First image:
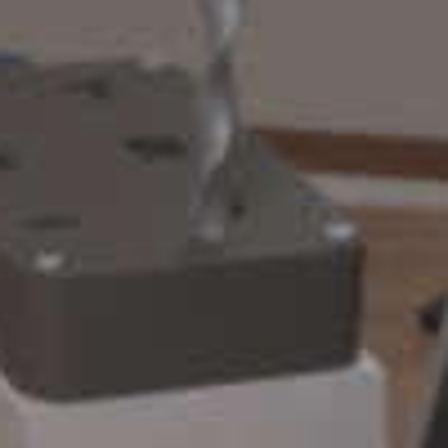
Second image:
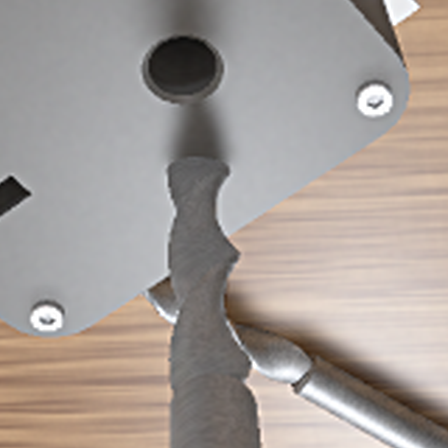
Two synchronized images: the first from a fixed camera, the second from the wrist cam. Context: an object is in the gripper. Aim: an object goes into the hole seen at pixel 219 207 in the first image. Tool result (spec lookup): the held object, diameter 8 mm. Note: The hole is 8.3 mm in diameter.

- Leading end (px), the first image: [206, 235]
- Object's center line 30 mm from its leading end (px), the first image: [218, 61]
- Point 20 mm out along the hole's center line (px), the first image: [222, 98]
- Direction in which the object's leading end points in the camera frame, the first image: [-0.13, 0.91, 0.39]
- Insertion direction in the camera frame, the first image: [-0.12, 0.84, 0.53]
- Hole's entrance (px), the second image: [182, 69]
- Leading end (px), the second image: [199, 170]
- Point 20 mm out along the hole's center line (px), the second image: [186, 169]
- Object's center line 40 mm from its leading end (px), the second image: [210, 362]
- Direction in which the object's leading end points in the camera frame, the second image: [-0.01, -0.34, 0.94]
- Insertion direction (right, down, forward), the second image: [-0.01, -0.49, 0.87]
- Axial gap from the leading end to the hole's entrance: 0 mm
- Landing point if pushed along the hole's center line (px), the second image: [198, 167]
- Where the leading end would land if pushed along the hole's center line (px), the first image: [206, 237]
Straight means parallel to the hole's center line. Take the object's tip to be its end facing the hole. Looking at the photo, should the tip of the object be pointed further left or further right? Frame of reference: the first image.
It should be pointed further right.
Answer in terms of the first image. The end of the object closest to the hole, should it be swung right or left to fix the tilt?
It should be swung right.
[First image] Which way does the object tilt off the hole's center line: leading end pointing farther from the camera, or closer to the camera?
Closer
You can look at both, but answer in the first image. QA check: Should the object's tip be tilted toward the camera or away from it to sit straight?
The tip should be tilted 9° away from the camera.
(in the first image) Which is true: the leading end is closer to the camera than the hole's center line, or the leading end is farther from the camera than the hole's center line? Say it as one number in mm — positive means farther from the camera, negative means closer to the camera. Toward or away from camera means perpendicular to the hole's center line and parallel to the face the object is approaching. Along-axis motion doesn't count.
-14
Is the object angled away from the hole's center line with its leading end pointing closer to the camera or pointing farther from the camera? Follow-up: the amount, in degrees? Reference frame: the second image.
Farther, 9 degrees
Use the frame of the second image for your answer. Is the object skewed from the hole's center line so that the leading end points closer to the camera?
No
